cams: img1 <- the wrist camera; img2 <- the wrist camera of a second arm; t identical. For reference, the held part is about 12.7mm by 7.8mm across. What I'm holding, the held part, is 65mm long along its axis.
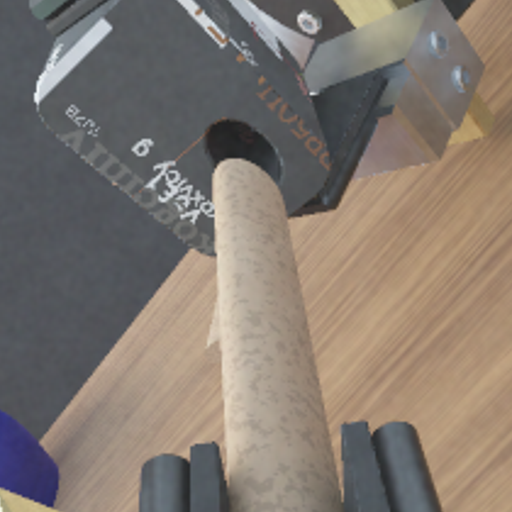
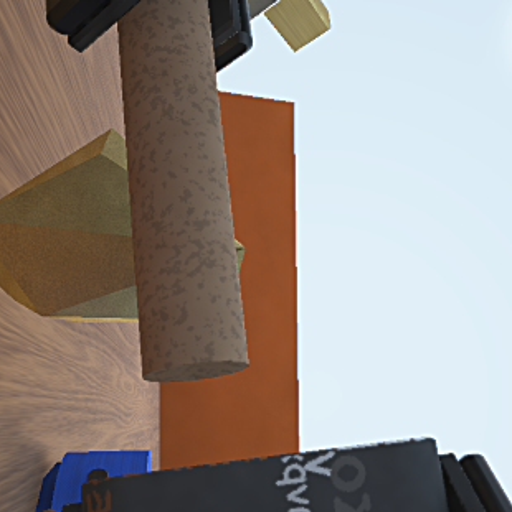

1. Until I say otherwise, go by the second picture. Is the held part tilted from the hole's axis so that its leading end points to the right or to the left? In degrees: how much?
0.0°
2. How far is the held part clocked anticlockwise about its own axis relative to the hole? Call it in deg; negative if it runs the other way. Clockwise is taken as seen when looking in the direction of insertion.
-10.6
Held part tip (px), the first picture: [249, 198]
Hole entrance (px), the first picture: [245, 158]
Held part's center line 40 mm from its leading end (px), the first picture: [278, 422]
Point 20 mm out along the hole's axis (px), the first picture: [254, 232]
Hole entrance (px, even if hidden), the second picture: [204, 470]
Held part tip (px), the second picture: [195, 372]
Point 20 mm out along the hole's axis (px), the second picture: [189, 306]
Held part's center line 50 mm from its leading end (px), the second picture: [163, 21]
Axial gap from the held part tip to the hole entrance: 12 mm
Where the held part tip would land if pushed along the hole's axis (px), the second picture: [205, 470]
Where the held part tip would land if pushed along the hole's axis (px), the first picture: [244, 158]
